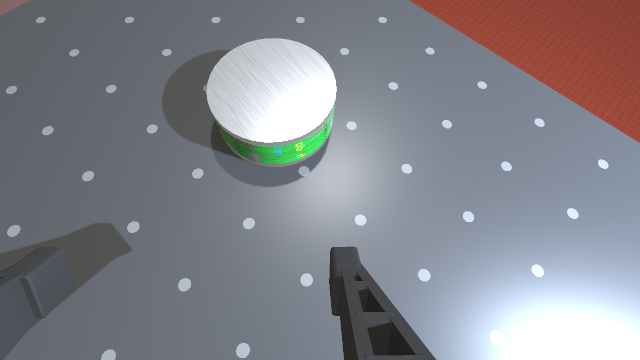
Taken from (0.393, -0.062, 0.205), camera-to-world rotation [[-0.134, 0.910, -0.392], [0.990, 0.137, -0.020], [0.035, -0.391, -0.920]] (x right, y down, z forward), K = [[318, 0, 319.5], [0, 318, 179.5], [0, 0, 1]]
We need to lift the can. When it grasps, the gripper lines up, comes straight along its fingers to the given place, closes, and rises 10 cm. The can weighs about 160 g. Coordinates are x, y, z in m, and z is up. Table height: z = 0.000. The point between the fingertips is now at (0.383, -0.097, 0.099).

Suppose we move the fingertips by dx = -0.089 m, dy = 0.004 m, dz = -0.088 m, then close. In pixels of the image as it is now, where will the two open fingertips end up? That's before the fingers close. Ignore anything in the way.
(224, 152) and (343, 153)

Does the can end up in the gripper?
No.
